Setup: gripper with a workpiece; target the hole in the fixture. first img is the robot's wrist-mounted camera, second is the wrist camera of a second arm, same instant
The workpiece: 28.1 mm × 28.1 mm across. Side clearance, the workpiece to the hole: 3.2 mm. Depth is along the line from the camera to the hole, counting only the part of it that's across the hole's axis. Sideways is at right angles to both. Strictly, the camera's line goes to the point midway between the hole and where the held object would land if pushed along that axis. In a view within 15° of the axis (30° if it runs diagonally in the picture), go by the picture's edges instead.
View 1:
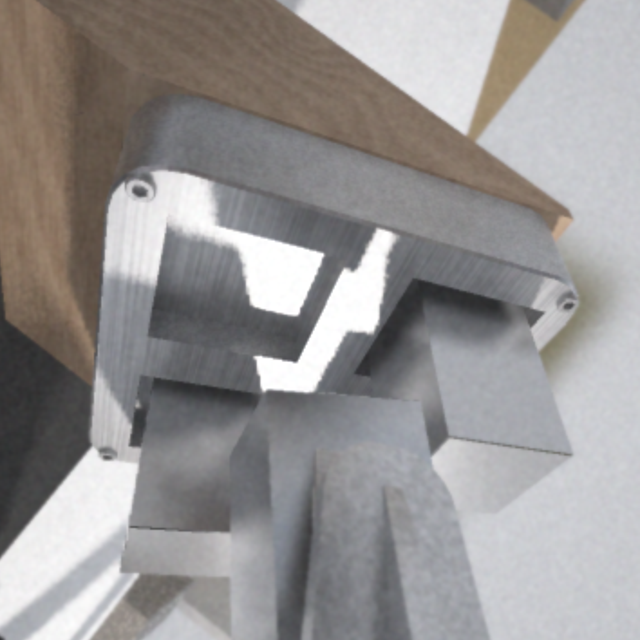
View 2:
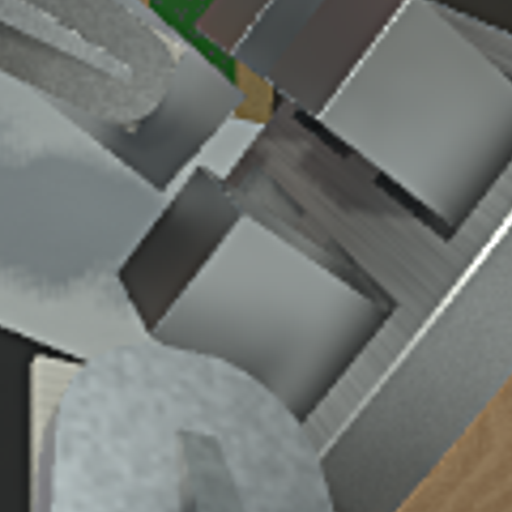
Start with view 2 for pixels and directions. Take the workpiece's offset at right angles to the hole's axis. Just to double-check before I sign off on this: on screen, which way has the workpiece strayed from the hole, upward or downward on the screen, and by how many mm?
Upward, 15.8 mm
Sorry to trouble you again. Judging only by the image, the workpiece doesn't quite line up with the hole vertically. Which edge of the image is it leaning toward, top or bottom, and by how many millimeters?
Top, 15.8 mm
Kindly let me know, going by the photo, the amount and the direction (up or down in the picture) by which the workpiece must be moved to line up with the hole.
Down, 15.8 mm
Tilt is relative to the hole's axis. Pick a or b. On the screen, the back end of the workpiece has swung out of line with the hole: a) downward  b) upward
b
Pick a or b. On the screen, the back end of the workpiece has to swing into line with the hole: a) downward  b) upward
a
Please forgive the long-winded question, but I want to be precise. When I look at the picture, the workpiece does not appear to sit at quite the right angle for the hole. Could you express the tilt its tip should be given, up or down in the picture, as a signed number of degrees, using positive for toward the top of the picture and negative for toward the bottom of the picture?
+4°
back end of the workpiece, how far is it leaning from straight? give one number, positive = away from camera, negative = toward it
-7°
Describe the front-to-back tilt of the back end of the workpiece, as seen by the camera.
Leaning toward the camera
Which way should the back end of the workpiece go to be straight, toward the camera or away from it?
Away from the camera, by 7°.
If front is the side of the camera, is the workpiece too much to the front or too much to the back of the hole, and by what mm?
Too much to the front, 0.9 mm.
